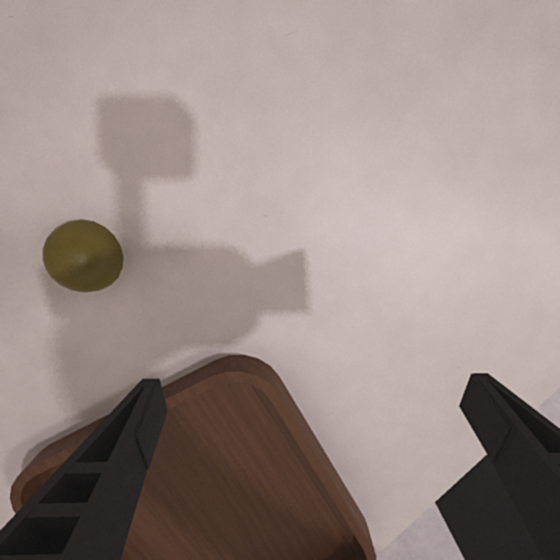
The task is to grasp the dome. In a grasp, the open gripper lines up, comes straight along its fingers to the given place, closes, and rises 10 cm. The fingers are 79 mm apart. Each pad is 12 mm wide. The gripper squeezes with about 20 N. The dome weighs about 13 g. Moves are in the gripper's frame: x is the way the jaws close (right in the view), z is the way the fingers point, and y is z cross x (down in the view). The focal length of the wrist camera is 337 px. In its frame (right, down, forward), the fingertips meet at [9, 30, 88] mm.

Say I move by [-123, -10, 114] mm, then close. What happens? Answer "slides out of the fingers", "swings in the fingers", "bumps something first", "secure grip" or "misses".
misses
